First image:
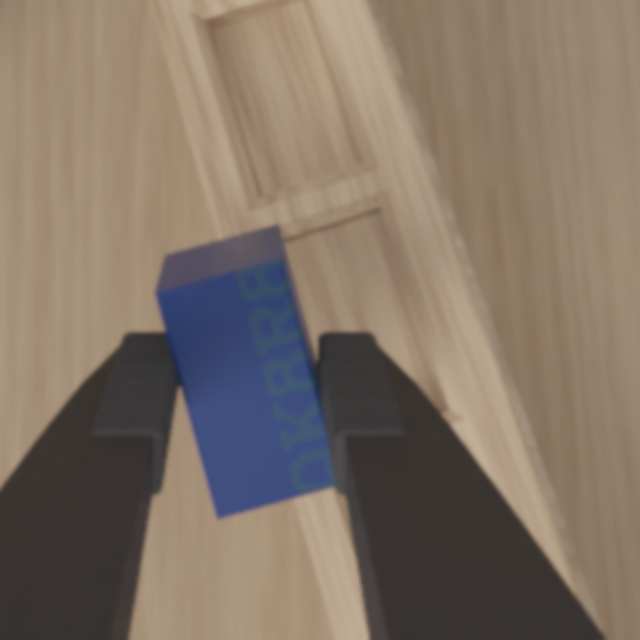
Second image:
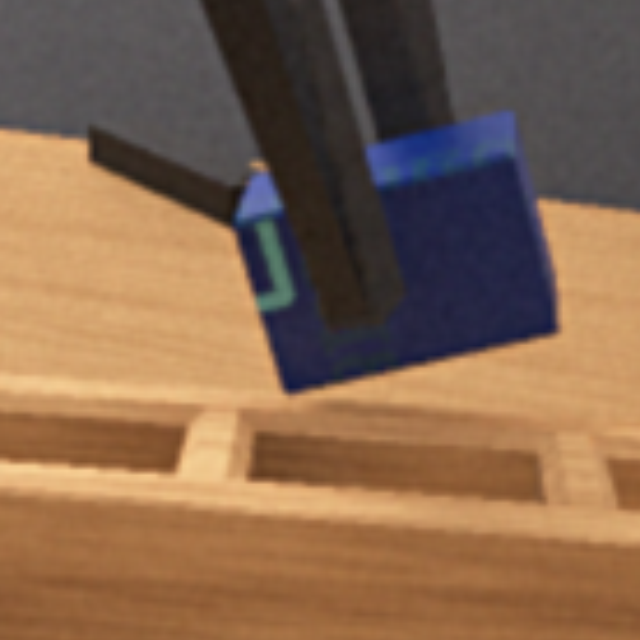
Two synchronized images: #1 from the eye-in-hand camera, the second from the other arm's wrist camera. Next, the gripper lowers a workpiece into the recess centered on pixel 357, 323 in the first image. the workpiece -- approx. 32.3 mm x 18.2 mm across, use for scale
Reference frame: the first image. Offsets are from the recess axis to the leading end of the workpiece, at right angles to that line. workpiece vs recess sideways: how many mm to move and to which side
16 mm, right
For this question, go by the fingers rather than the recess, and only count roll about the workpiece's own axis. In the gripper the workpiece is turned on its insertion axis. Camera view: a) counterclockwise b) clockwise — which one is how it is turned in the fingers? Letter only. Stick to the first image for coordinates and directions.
a
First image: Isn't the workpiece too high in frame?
No
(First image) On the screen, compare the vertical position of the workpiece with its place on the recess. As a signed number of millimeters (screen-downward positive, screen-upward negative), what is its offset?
+2 mm
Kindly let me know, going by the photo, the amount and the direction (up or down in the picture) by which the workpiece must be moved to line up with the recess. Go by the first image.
Up, 2 mm
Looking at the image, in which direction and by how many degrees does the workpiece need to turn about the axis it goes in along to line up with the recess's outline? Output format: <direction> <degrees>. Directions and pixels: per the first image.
counterclockwise 3
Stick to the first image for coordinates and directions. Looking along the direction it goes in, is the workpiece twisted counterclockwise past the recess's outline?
No.
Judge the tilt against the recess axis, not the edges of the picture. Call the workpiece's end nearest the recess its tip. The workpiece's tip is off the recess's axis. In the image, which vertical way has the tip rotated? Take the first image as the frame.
Up
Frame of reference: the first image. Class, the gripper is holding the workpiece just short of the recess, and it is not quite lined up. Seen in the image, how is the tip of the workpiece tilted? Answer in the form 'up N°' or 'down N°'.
up 18°
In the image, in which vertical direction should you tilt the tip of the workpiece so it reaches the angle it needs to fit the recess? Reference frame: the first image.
Down
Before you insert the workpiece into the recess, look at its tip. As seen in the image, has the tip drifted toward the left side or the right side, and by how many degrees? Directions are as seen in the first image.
The left side, 8 degrees
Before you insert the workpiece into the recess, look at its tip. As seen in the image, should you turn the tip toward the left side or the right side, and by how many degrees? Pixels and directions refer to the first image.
The right side, 8 degrees
